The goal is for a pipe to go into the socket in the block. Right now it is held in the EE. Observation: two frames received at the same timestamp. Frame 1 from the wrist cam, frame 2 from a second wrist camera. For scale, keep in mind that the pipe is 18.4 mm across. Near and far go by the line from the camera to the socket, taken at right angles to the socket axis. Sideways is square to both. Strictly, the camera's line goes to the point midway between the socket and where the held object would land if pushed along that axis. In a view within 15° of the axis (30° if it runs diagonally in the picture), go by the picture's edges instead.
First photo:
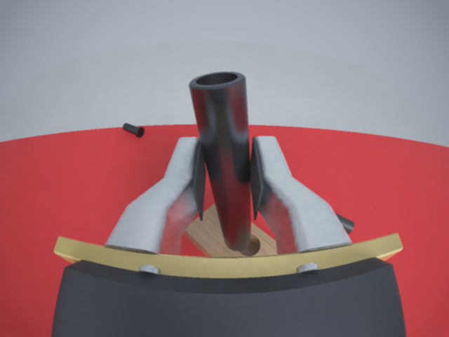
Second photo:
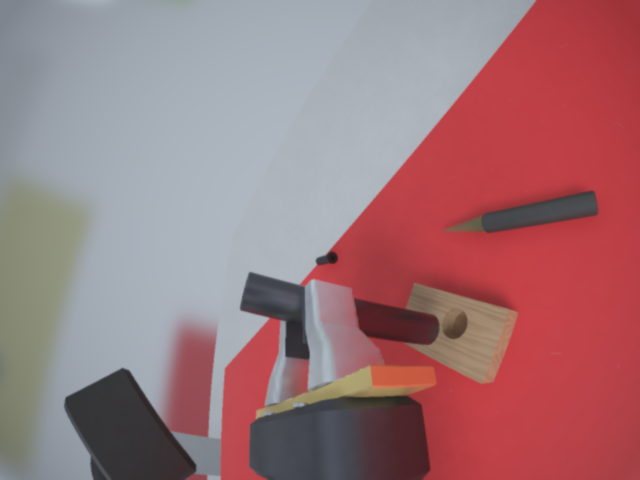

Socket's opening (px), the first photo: (248, 244)
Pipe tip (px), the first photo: (237, 239)
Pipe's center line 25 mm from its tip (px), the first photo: (235, 219)
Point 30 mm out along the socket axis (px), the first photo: (256, 227)
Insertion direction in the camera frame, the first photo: [-0.05, 0.68, 0.73]
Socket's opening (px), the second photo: (454, 323)
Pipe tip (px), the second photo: (428, 329)
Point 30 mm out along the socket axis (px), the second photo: (423, 317)
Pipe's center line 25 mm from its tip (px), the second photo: (393, 323)
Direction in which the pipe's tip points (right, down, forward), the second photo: [0.93, 0.28, 0.24]
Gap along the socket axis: 14.0 mm
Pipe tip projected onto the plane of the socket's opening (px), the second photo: (442, 331)
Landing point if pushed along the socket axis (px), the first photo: (235, 245)

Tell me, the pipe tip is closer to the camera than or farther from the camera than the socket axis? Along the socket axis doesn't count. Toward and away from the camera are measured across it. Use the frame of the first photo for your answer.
Closer

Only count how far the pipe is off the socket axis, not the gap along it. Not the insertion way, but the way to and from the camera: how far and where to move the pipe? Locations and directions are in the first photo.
4.5 mm farther from the camera

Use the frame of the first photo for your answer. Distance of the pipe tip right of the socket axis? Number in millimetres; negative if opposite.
-8.6

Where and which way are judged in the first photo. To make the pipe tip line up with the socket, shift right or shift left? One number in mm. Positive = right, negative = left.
8.6

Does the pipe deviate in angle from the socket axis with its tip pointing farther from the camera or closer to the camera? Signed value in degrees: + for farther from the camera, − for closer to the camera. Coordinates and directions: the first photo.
-1

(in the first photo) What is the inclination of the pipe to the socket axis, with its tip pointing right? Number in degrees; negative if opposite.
11

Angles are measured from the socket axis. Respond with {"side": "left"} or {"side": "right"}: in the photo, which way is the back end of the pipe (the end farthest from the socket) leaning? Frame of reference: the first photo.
{"side": "left"}
